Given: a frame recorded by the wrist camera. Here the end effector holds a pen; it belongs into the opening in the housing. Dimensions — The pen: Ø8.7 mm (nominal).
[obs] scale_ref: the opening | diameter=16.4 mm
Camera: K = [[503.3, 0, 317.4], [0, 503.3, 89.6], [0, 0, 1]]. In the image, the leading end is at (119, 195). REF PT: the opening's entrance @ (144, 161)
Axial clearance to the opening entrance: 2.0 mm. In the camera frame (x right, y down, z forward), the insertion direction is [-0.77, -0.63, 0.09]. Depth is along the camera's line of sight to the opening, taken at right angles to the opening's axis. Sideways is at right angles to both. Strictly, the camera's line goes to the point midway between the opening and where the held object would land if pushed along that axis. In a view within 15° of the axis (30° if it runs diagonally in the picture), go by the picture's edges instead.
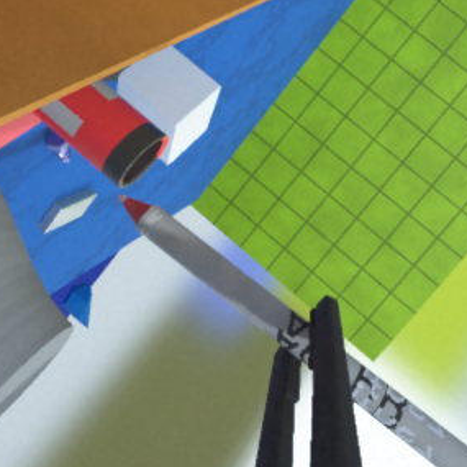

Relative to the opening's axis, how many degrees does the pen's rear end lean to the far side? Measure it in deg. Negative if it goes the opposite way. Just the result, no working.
-5.9
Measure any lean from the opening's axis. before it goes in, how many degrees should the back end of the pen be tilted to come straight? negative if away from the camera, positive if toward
-5.9°
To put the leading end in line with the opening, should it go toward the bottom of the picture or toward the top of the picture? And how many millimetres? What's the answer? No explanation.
Up, 11.7 mm
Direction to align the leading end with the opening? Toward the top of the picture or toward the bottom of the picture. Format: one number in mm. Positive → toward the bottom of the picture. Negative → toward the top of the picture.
-11.7
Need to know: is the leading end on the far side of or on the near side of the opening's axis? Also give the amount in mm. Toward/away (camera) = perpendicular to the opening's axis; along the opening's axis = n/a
Near side, 1.9 mm
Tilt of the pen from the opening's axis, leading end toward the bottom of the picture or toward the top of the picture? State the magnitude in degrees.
Down, 2.8°
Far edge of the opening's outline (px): (148, 166)
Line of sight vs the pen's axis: 70.2°
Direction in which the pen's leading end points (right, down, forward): [-0.82, -0.55, 0.17]
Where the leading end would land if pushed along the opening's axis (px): (114, 191)
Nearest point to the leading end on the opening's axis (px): (149, 166)
